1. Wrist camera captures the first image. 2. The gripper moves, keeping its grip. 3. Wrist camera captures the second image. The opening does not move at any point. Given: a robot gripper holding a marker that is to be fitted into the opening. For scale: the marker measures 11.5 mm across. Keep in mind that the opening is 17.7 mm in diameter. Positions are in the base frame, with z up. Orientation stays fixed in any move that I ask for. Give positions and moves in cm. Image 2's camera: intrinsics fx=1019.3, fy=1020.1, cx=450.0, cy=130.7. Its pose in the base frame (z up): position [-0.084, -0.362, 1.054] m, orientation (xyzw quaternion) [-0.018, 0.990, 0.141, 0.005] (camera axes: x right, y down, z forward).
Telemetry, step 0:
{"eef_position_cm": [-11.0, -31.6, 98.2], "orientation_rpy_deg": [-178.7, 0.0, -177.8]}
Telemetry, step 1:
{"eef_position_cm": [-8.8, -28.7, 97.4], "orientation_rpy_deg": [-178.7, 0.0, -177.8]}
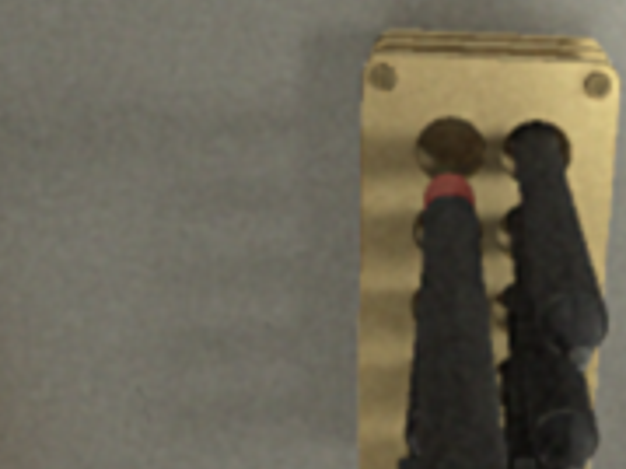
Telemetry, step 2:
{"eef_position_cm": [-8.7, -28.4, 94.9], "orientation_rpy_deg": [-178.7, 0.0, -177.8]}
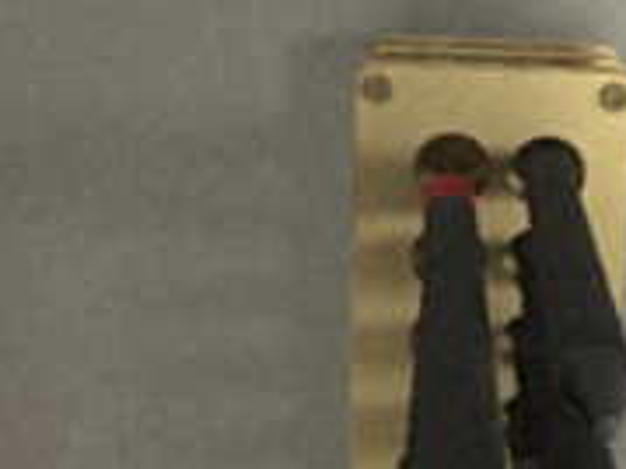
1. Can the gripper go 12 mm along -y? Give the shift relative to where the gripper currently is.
[0.0, -1.2, 0.0]
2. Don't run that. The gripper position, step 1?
[-8.8, -28.7, 97.4]
